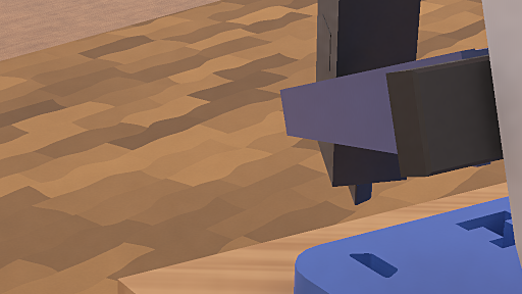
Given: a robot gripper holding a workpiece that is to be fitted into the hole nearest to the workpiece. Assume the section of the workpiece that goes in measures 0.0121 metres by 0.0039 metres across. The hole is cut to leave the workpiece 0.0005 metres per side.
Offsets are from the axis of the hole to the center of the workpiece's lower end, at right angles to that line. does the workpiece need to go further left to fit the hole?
no
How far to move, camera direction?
1.9 mm away from the camera.
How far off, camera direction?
1.9 mm too close to the camera.
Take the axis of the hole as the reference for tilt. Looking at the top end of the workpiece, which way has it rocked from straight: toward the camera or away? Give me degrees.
Toward the camera, 15°
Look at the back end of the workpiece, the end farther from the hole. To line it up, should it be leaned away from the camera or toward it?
Away
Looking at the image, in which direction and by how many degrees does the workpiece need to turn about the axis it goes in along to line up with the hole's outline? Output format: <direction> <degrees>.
counterclockwise 25
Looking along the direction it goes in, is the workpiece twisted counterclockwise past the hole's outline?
No.
